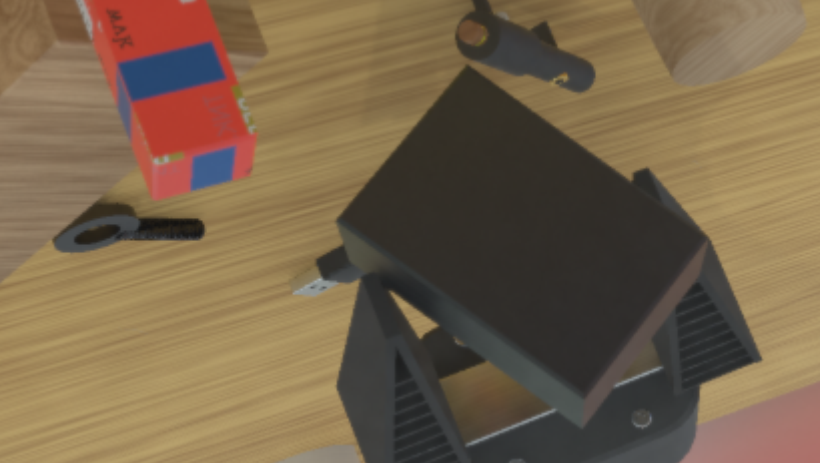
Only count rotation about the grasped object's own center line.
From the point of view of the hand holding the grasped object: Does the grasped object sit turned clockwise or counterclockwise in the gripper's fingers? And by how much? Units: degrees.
31.6° clockwise
